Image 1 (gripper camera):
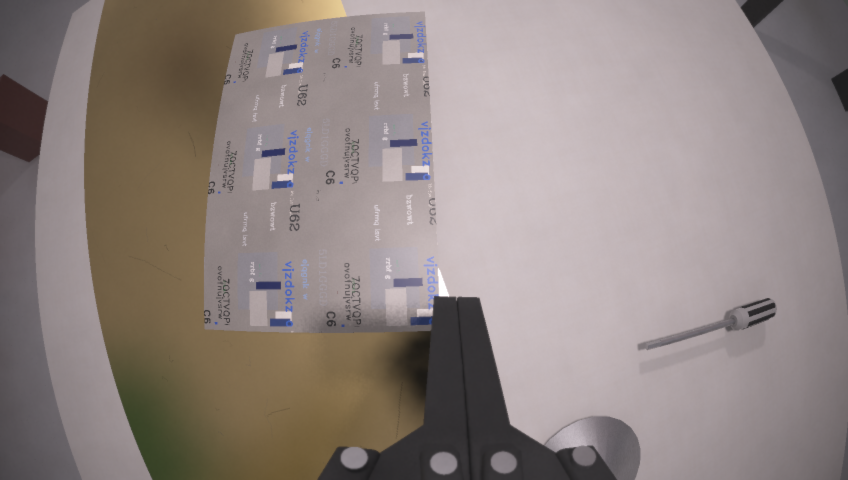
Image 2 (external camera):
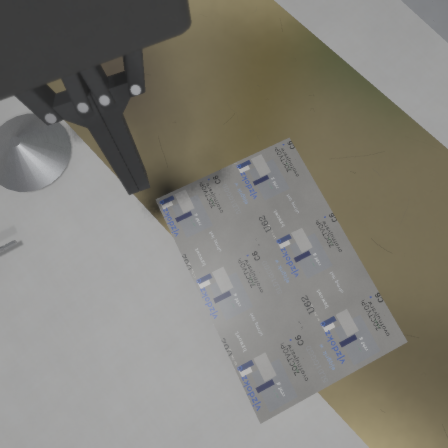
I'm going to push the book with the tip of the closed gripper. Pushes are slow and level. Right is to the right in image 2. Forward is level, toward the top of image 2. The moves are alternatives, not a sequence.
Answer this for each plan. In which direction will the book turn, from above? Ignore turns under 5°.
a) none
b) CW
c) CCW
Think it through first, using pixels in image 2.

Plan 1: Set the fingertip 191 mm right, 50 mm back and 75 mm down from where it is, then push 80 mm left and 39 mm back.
Center of mass: (274, 268)
Path: (393, 272) to (297, 323)
Looking along the push, its line passes 46 mm left of the center of mass.
Pushing on the left turns it clockwise.
Answer: b

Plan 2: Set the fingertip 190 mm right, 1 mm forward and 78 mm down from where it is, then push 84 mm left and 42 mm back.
Center of mass: (274, 268)
Path: (384, 212) to (288, 261)
The line of the push goes through the center of mass.
That leaves almost no lever to turn it.
Answer: a
